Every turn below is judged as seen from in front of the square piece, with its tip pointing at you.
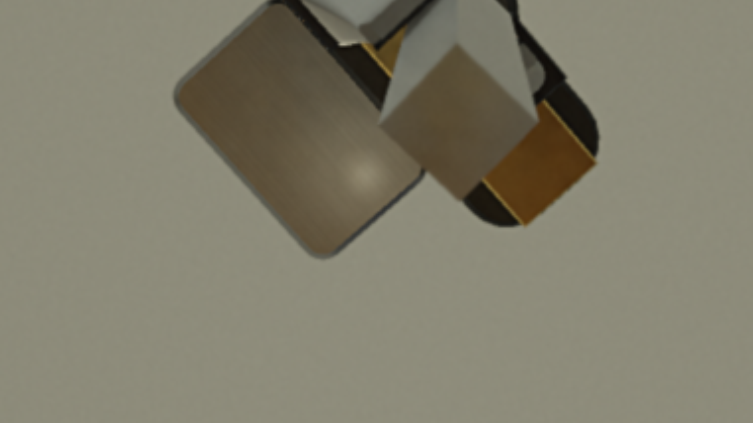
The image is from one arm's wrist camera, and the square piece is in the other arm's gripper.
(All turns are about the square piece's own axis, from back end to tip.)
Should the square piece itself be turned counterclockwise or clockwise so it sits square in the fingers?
clockwise
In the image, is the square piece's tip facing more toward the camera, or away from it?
toward
